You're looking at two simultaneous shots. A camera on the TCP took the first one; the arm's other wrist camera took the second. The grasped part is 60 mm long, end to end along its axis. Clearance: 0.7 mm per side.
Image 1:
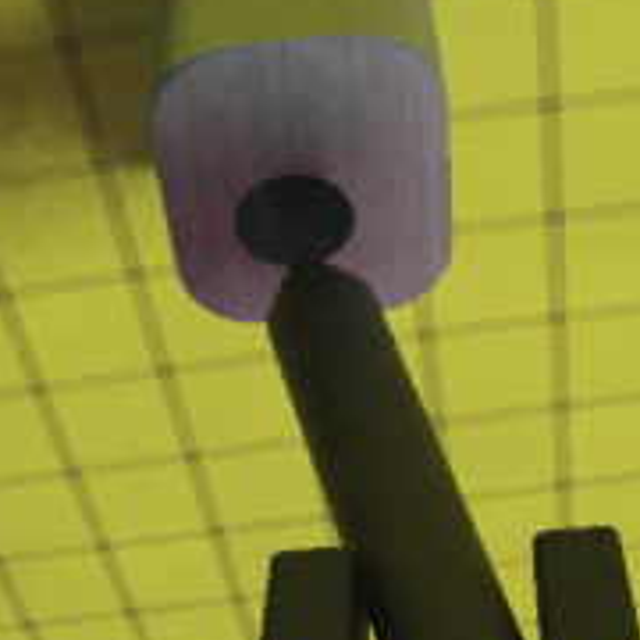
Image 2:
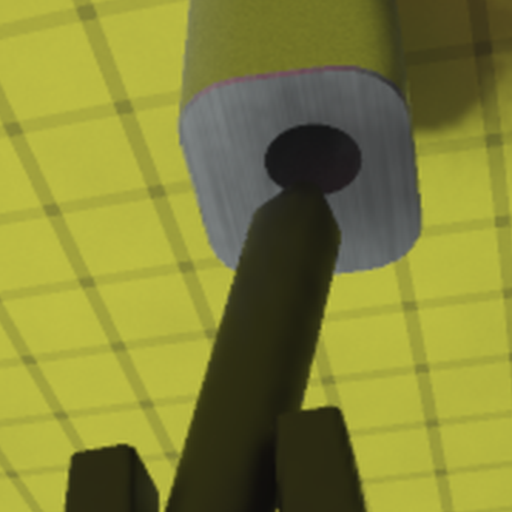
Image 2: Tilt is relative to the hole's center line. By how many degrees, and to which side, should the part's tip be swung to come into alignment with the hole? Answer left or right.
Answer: 11.9 degrees, left
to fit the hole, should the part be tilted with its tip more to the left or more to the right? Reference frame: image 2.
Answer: left
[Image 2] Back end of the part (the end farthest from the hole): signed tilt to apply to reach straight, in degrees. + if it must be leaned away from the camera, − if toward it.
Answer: -2.7°
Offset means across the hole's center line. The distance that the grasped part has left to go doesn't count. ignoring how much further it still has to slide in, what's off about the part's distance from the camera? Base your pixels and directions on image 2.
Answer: it's too close
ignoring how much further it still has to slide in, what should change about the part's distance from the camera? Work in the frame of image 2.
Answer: make it farther
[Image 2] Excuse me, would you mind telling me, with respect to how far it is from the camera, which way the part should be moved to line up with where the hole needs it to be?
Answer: Farther from the camera
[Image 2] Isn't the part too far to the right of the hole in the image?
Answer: No
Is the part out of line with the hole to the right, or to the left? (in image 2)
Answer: left
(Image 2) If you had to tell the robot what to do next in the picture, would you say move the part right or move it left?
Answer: I'd say move it right.
